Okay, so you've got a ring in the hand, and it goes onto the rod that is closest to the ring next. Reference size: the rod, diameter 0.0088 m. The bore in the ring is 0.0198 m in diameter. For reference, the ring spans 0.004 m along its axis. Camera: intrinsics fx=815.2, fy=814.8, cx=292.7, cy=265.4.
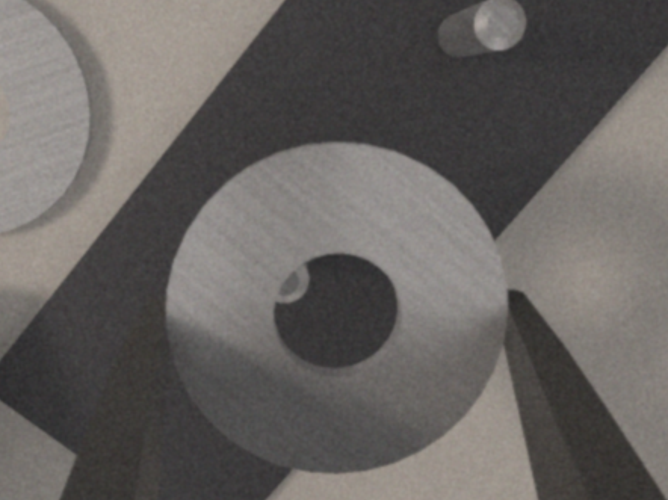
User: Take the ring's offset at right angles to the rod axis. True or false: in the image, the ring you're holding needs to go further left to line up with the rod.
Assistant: True
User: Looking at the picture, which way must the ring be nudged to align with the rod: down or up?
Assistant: Up
